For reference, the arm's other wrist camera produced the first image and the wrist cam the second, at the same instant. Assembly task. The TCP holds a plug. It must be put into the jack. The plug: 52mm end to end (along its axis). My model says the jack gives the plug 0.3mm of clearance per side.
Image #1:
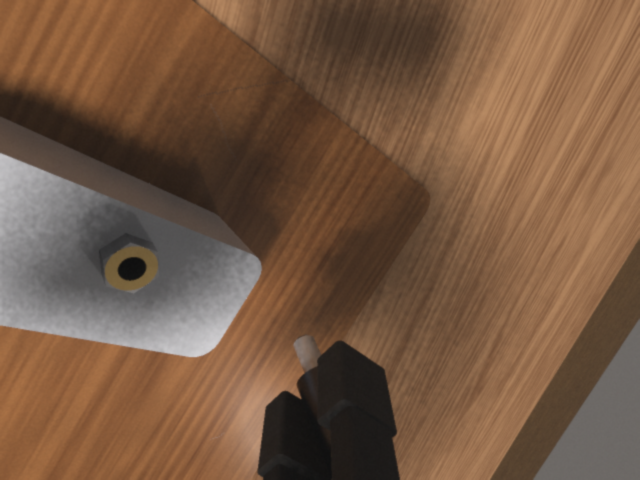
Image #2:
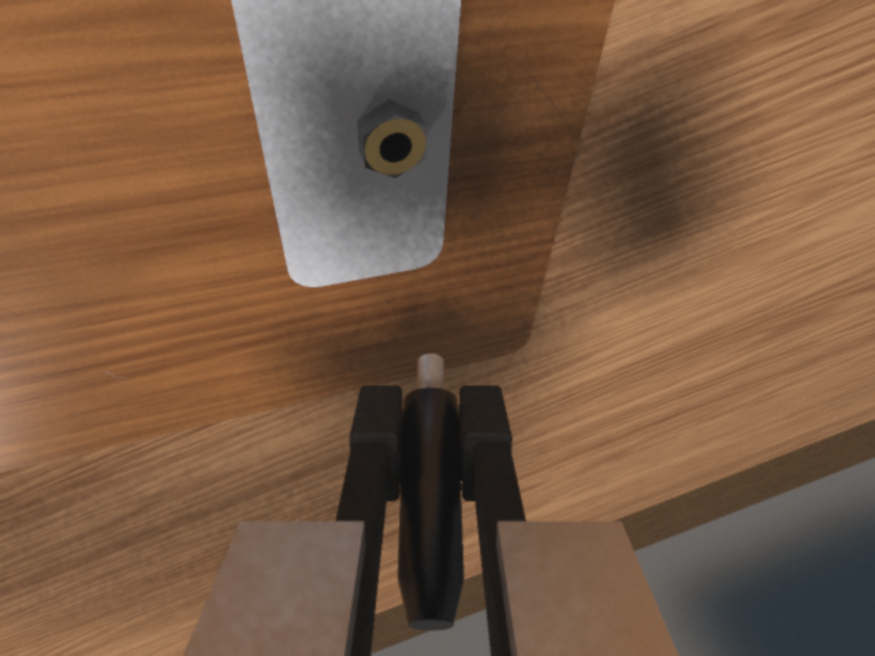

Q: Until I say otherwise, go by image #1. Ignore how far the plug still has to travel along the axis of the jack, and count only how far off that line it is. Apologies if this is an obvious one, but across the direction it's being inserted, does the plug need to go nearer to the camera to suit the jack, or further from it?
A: nearer

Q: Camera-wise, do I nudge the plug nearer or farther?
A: nearer

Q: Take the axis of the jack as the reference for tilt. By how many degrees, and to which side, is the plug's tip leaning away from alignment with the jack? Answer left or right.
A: 14 degrees, right

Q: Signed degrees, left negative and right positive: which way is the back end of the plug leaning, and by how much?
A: -14°

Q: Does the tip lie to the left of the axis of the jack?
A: No

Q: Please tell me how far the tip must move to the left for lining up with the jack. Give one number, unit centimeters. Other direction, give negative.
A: 2.29

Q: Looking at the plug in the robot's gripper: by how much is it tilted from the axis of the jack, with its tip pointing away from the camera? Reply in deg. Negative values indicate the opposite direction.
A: -9

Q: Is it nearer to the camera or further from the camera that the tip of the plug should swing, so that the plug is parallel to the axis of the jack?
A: Further

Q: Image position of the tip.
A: (302, 339)

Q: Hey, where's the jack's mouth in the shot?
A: (132, 268)

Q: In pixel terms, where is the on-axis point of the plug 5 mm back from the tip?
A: (309, 355)

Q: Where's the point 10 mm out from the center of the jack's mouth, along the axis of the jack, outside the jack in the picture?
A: (143, 292)

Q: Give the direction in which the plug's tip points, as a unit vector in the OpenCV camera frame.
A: [-0.36, -0.67, 0.65]

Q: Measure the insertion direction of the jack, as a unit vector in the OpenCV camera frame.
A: [-0.53, -0.44, 0.72]

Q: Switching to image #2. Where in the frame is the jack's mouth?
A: (395, 147)

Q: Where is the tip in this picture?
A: (430, 358)

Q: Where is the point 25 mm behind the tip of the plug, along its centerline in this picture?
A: (430, 466)

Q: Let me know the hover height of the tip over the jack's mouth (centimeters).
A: 1.82

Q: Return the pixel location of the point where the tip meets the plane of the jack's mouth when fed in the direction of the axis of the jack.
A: (407, 297)

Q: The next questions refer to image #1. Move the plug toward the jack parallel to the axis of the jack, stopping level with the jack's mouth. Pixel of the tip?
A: (269, 300)

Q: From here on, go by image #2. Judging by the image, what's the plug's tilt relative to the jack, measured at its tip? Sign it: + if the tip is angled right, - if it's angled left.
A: 16°

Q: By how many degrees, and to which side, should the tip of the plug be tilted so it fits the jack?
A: 16° to the left
